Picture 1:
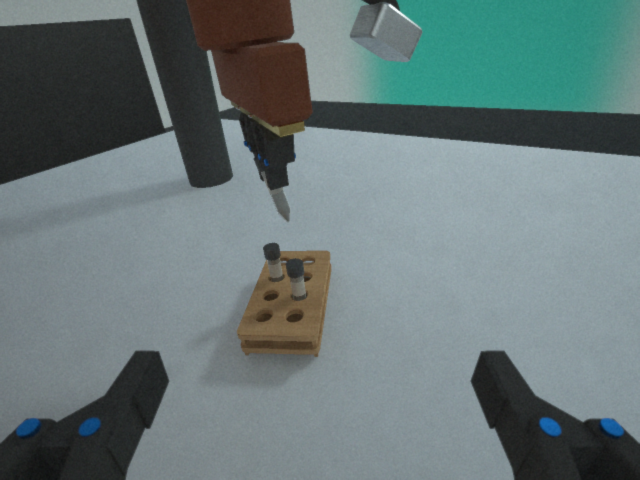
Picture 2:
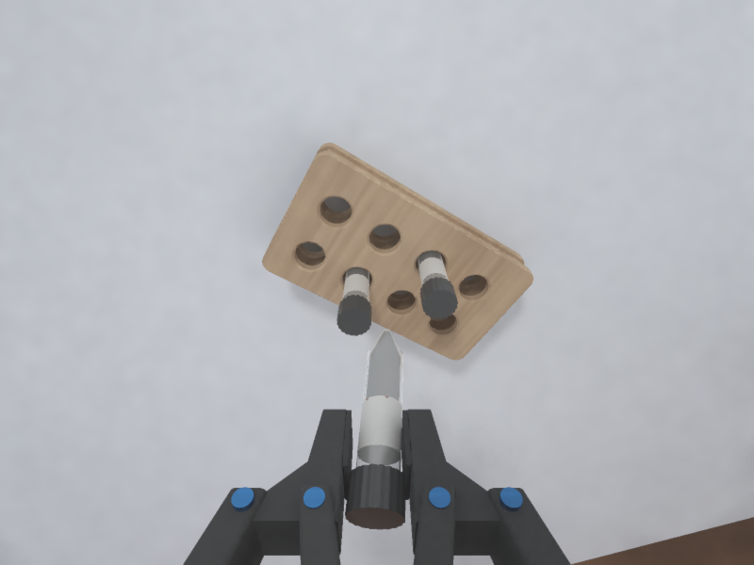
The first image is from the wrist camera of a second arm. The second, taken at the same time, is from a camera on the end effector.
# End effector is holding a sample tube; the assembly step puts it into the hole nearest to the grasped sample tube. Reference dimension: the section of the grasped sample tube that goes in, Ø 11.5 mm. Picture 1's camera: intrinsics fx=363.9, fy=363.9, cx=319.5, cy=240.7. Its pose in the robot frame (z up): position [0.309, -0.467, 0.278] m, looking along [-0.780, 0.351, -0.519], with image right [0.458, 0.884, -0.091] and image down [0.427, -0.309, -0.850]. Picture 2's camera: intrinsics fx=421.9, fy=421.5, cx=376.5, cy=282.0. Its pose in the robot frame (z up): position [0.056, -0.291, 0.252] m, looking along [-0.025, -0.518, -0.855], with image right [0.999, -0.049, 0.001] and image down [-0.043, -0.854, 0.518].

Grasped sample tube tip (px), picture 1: [288, 221]
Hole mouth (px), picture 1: [303, 276]
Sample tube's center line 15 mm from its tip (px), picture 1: [282, 206]
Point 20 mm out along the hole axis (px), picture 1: [301, 258]
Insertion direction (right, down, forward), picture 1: [0.09, 0.85, 0.52]
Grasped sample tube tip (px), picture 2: [386, 331]
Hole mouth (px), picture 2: [384, 240]
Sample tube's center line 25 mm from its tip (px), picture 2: [382, 395]
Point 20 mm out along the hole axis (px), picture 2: [385, 261]
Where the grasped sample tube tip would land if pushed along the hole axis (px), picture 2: [384, 252]
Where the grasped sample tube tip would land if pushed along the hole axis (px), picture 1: [297, 278]
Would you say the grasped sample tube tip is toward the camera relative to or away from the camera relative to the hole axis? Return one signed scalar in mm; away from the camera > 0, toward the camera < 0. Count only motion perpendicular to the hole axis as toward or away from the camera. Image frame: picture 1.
-1.5
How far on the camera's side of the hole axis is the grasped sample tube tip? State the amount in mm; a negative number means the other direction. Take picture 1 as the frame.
1.5
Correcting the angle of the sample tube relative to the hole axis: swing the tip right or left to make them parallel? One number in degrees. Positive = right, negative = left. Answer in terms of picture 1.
-11
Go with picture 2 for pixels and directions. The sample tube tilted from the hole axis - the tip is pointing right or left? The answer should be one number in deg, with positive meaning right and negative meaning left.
4
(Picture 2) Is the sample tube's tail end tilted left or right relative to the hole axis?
Left
